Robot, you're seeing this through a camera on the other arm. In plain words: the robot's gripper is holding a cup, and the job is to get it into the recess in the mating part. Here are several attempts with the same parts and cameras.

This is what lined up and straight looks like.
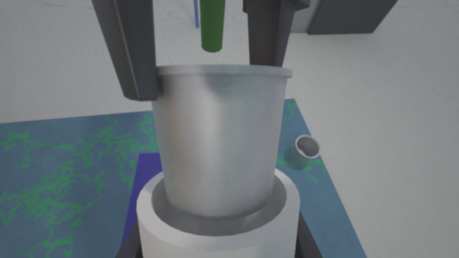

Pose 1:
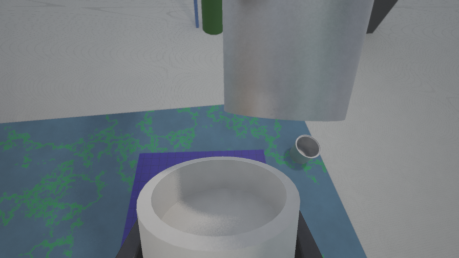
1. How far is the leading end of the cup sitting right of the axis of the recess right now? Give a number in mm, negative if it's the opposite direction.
+22.8
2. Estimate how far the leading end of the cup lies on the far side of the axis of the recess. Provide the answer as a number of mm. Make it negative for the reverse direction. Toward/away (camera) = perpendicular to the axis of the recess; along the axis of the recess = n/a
+2.7
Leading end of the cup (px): [279, 113]
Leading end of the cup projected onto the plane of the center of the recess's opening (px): [275, 184]

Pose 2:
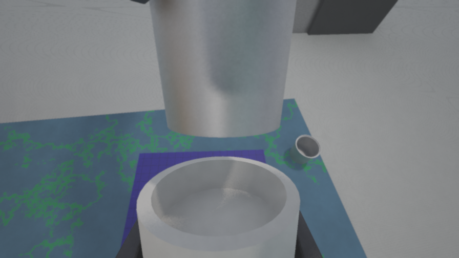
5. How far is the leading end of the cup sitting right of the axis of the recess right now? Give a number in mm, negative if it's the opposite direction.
+1.9
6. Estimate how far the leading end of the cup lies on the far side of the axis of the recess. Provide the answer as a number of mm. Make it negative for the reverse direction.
+1.6
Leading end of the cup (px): [224, 122]
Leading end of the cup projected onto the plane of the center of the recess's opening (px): [224, 182]

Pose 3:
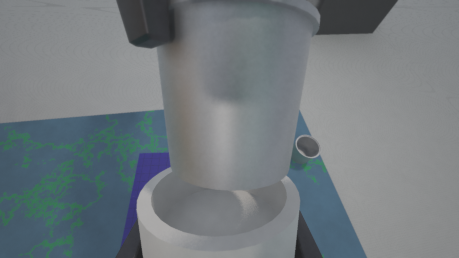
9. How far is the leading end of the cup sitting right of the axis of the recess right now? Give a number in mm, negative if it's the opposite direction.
+3.9
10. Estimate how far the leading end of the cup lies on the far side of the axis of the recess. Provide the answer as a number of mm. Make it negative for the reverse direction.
-4.9
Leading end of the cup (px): [229, 160]
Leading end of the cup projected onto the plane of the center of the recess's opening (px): [229, 191]

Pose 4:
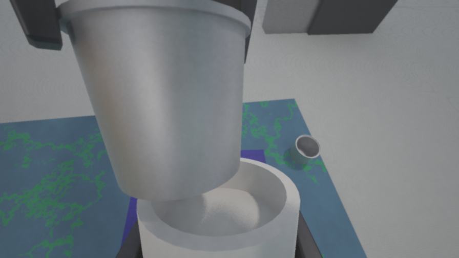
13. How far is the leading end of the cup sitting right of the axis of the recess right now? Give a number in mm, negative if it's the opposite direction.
-13.9
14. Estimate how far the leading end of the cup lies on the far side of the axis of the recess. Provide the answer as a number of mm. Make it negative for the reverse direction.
-3.4
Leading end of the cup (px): [183, 163]
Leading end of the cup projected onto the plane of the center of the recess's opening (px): [185, 192]

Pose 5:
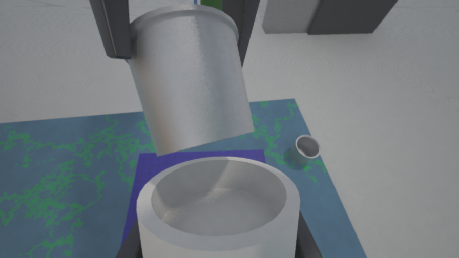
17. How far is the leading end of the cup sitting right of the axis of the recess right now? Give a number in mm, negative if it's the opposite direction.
-4.9
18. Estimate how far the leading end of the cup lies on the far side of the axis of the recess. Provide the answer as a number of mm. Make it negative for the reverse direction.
+8.3
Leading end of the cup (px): [207, 143]
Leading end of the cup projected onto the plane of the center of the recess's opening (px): [208, 175]

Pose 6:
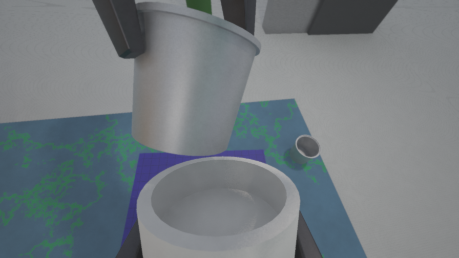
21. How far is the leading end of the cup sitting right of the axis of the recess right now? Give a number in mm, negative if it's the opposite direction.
-15.2
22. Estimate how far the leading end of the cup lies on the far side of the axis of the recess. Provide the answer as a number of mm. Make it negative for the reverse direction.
+15.4
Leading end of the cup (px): [183, 136]
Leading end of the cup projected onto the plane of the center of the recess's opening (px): [185, 170]

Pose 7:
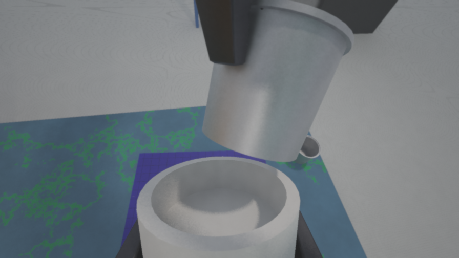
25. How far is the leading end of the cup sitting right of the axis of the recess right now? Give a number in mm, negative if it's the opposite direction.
+12.1
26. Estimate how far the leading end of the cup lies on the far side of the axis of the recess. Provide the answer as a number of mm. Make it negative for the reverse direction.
+9.4
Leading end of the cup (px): [248, 140]
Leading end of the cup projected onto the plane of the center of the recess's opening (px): [247, 174]
